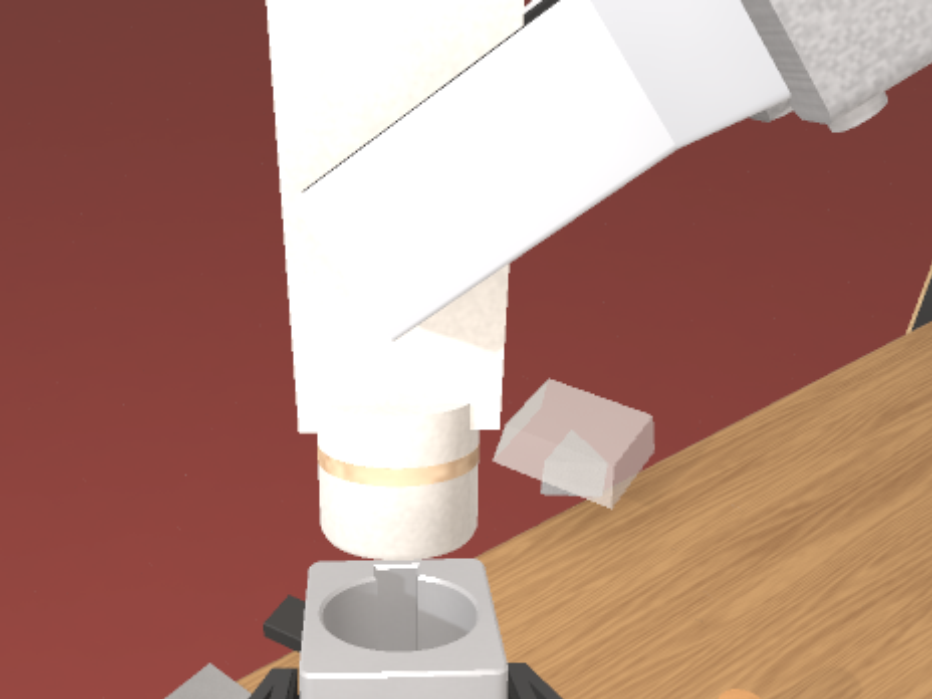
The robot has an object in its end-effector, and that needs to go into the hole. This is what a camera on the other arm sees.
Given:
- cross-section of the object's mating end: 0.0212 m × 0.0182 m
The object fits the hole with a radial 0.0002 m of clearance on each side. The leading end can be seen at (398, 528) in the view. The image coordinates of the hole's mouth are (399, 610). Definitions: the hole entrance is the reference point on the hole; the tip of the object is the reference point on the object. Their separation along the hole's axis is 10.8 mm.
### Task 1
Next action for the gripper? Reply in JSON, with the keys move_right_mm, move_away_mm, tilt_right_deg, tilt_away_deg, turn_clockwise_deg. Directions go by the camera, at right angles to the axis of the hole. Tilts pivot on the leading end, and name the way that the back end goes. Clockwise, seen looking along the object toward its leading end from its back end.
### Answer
{"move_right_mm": 0.0, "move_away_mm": 0.0, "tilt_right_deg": 0, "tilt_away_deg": 0, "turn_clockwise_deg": 0}
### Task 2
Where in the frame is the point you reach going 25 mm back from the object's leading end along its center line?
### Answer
(396, 317)
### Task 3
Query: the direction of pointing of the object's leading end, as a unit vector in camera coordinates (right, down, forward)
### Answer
[0.02, 0.93, 0.37]
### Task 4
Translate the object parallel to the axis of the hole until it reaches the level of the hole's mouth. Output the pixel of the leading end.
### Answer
(399, 610)
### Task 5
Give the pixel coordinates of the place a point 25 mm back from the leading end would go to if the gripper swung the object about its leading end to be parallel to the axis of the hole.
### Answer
(396, 317)
